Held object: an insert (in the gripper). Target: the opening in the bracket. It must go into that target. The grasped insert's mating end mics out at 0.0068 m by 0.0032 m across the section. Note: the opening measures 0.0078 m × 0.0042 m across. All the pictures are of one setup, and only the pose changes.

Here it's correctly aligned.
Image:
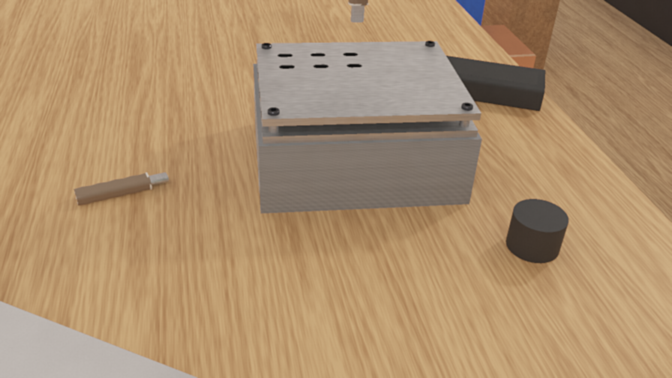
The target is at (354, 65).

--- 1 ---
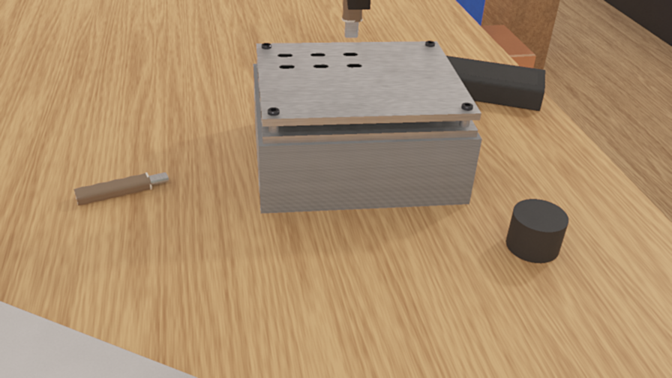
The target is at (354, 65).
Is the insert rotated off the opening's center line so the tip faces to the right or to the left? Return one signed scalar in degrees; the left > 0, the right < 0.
-0.4
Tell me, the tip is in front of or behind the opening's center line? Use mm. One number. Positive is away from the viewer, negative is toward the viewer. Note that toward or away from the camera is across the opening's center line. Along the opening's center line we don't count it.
-11.8
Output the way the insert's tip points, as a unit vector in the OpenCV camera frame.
[-0.03, 0.76, 0.64]

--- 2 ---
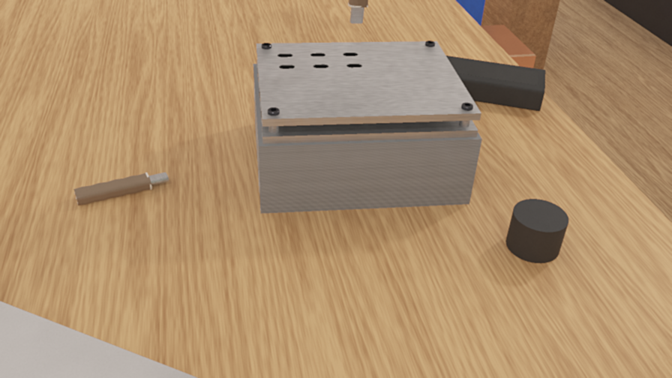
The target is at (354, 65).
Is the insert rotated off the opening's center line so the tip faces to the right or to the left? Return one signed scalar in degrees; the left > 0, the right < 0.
+2.2
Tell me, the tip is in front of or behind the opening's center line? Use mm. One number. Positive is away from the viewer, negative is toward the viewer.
+2.1
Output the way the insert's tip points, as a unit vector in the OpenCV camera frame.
[-0.08, 0.79, 0.61]

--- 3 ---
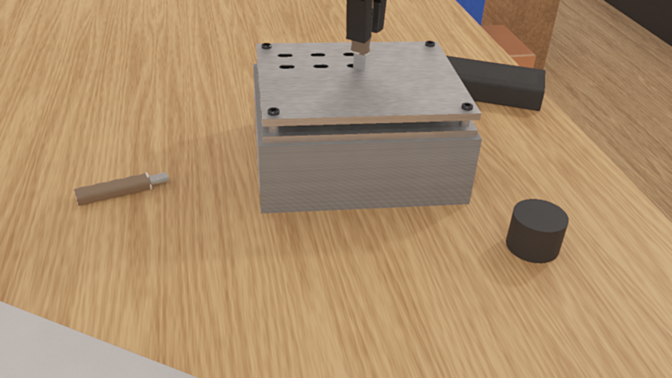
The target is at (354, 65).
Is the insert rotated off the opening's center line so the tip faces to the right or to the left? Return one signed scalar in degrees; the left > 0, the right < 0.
0.0
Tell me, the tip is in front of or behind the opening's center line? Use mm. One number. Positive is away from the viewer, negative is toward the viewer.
-3.3
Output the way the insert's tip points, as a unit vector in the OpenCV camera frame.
[-0.04, 0.81, 0.58]

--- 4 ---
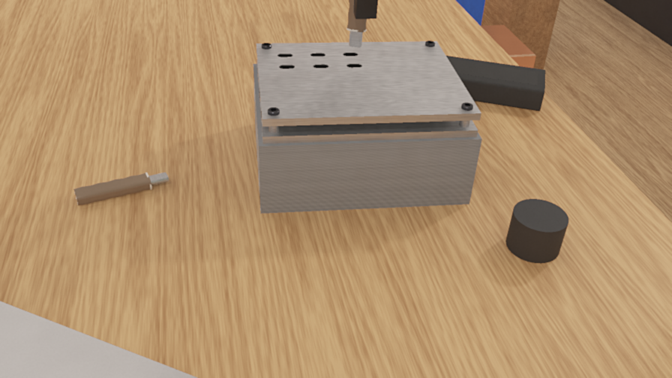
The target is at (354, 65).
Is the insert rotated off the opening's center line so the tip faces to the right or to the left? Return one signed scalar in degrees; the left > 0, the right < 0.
+1.4
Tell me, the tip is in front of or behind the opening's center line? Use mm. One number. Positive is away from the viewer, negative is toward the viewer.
+1.7
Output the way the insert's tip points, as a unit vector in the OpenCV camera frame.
[-0.06, 0.79, 0.61]

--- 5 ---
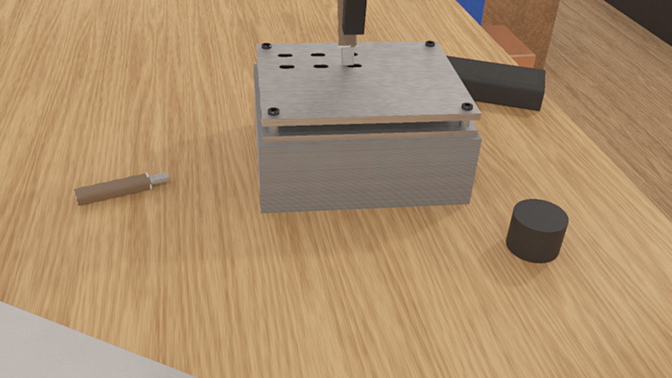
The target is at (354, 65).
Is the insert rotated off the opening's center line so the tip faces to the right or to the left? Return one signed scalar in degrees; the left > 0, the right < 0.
-4.2
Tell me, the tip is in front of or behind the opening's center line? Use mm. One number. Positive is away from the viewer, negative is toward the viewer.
-0.7
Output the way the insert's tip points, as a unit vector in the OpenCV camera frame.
[0.02, 0.95, 0.30]

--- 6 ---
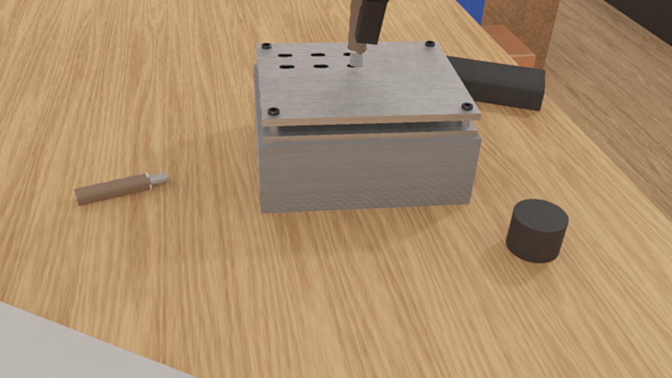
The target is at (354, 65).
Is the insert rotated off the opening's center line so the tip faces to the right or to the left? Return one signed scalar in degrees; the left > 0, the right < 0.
+0.9
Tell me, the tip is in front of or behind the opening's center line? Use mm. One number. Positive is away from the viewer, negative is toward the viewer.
-4.2
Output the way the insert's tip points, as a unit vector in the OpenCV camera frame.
[-0.05, 0.71, 0.70]

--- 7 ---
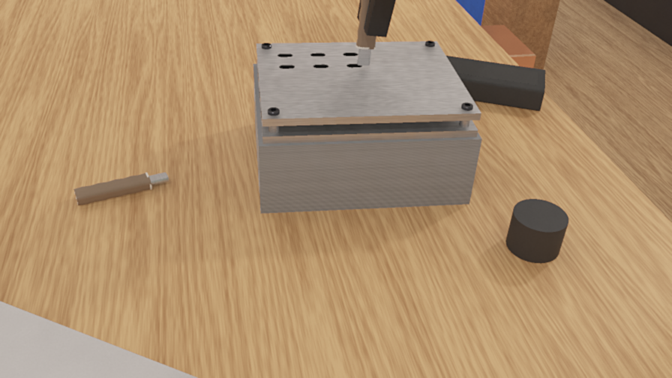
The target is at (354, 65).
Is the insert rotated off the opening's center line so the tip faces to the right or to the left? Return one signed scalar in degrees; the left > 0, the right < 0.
+3.1
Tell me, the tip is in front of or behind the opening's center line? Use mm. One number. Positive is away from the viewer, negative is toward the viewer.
-3.0
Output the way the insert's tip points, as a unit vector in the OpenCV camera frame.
[-0.10, 0.87, 0.48]
